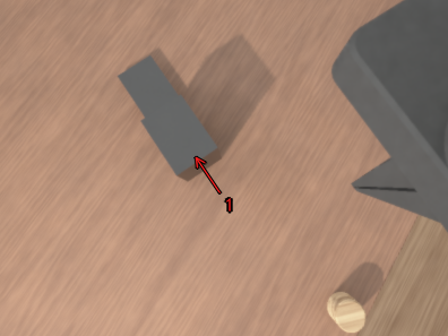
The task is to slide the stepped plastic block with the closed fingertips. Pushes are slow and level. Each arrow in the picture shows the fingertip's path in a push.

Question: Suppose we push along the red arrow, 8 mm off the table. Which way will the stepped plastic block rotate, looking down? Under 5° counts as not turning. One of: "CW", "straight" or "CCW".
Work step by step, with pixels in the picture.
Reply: The push goes from [219, 192] to [196, 157].
In the picture, it goes mostly up.
The center of mass is at [179, 132]. Projected to the push's height, it's at [182, 136].
The push's line passes through the center of mass.
Pushing up, through the center of mass, slides it with almost no turn.
Answer: straight
